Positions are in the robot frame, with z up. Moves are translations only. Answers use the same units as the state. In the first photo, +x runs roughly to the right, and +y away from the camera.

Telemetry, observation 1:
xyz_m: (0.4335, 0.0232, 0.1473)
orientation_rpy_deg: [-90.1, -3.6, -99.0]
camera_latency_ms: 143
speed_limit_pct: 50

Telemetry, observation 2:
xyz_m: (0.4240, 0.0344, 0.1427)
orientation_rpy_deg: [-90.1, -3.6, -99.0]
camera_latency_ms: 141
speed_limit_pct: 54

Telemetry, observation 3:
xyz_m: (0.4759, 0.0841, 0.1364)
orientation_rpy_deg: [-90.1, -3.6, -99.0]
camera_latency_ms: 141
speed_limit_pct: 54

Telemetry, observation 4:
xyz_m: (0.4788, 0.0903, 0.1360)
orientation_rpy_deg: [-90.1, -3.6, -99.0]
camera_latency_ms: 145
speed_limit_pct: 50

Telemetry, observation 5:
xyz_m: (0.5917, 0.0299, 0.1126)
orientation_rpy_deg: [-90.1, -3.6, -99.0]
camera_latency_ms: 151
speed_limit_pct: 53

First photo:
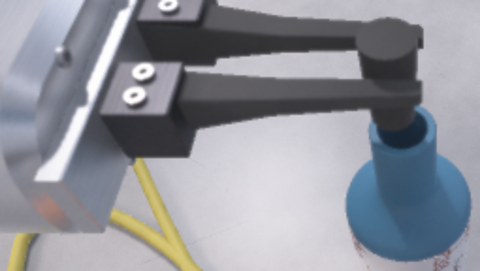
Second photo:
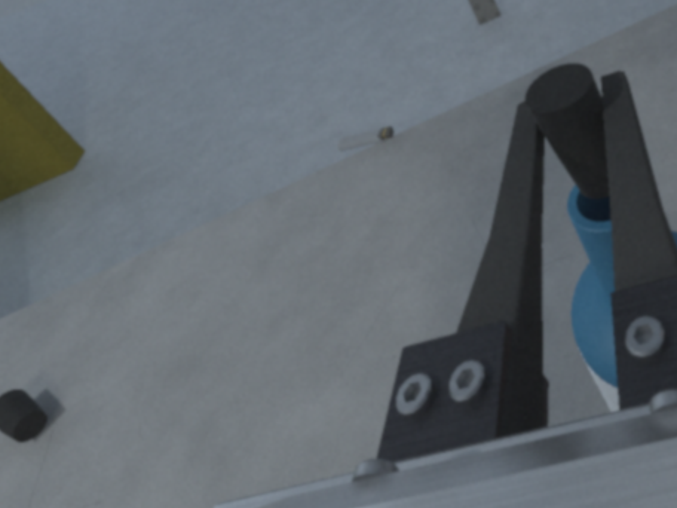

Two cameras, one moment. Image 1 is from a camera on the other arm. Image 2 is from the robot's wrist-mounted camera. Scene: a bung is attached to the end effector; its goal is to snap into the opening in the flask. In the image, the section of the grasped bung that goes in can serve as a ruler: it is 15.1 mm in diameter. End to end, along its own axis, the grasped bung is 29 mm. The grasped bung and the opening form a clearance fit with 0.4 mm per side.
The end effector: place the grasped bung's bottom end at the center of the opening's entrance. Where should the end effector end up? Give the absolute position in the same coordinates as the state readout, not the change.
(0.5942, 0.0310, 0.1038)

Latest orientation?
[-90.1, -3.6, -99.0]

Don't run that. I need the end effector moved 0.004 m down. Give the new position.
(0.5917, 0.0299, 0.1086)

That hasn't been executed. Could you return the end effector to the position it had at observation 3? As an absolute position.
(0.4759, 0.0841, 0.1364)
